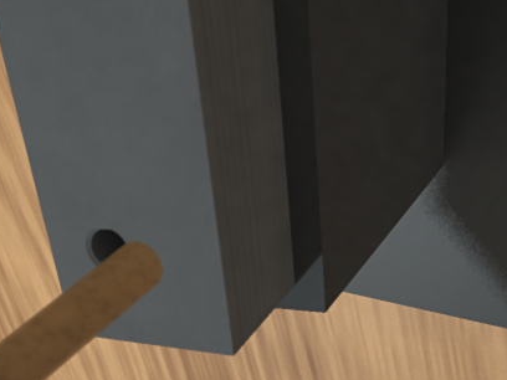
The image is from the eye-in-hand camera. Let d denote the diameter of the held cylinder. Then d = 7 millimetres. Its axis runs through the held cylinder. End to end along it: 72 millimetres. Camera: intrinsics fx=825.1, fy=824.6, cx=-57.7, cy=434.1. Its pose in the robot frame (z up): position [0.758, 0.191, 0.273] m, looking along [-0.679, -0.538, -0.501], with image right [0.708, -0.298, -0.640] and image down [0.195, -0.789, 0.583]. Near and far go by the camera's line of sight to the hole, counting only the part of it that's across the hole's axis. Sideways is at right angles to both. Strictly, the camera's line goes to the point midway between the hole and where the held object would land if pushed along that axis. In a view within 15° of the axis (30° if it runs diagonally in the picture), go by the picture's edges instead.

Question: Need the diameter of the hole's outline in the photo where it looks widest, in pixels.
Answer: 43 px
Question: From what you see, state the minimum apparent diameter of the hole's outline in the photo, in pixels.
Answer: 33 px
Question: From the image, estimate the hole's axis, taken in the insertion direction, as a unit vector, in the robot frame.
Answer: [0.00, 0.00, -1.00]
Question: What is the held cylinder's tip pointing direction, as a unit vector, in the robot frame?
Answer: [0.04, -0.02, -1.00]
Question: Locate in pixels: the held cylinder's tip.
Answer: (140, 265)
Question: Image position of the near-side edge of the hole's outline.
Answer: (119, 239)
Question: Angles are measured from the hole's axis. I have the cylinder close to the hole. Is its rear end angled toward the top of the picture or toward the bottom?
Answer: Top
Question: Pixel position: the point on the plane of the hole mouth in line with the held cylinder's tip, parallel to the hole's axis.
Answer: (238, 174)
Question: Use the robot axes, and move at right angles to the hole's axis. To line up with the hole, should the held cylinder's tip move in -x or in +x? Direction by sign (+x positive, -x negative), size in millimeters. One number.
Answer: -27.1
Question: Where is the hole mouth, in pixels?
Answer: (107, 250)
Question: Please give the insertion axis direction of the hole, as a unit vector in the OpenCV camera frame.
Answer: [0.64, -0.58, 0.50]
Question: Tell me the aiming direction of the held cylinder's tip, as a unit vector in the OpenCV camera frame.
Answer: [0.68, -0.56, 0.48]
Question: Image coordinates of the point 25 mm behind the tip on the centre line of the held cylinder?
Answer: (24, 359)
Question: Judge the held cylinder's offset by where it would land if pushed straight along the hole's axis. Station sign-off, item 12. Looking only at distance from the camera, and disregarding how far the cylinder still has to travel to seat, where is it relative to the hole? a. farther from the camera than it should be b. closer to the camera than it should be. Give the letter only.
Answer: b
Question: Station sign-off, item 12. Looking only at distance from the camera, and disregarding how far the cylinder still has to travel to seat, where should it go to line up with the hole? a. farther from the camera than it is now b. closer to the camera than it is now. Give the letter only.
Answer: a
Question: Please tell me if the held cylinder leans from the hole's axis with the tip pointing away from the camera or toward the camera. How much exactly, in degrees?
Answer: toward, 1 degree
